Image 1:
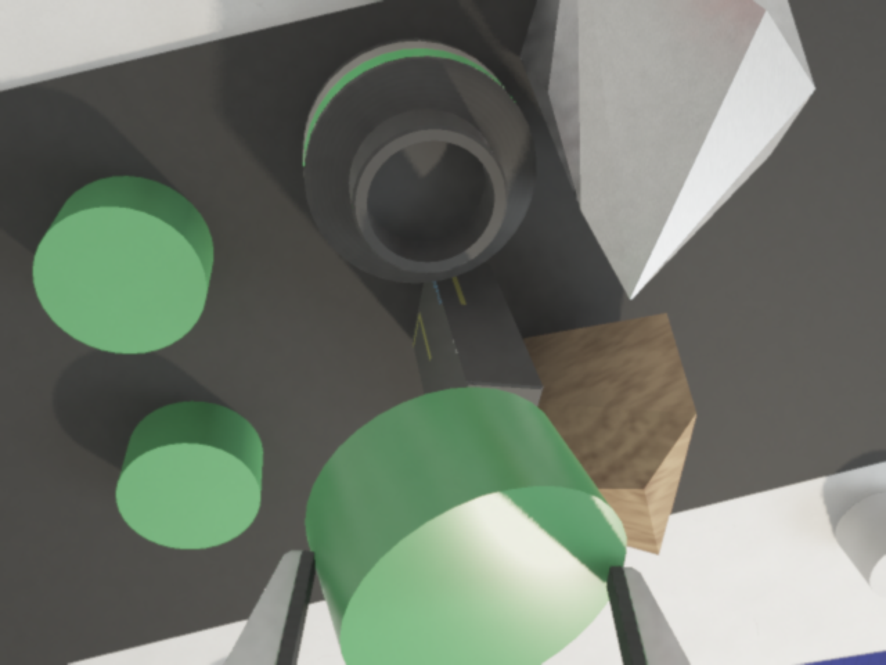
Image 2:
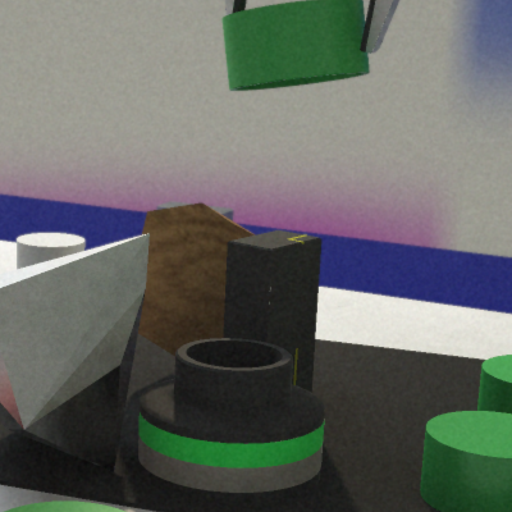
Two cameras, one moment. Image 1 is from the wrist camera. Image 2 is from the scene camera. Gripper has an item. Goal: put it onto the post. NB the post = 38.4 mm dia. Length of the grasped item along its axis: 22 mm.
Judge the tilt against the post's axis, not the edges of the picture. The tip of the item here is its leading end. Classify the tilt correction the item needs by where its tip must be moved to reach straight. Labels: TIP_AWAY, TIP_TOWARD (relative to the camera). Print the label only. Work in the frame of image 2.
TIP_AWAY
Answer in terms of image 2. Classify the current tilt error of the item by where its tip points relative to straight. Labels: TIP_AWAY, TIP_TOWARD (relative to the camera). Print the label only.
TIP_TOWARD
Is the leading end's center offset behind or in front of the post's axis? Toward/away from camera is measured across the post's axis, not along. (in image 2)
behind
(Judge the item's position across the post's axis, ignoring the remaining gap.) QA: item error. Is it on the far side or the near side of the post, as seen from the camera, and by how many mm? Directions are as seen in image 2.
Far side, 8.3 mm
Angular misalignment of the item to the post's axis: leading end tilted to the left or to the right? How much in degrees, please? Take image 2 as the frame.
right, 9 degrees
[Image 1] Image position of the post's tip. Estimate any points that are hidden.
[431, 203]
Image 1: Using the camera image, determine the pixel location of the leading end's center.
[437, 495]
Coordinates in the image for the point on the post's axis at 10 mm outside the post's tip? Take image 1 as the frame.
[437, 220]
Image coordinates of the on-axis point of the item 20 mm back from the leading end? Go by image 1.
[484, 590]
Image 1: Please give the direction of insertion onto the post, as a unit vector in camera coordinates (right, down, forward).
[-0.14, -0.52, 0.84]
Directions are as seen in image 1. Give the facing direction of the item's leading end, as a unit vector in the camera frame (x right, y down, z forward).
[-0.33, -0.54, 0.77]
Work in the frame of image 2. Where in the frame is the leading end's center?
[299, 82]
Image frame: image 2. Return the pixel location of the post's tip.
[234, 353]
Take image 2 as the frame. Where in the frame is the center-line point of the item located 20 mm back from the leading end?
[292, 16]
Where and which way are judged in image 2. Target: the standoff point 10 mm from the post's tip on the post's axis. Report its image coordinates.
[235, 324]
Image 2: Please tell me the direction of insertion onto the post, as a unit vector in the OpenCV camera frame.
[-0.02, 0.96, 0.28]
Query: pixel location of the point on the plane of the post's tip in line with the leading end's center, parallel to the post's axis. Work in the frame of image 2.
[283, 349]
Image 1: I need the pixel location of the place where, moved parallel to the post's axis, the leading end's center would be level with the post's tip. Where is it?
[388, 260]
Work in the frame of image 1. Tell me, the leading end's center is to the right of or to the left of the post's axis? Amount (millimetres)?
left, 13.8 mm
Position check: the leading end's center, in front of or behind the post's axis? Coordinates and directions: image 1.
behind
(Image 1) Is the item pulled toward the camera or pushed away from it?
pushed
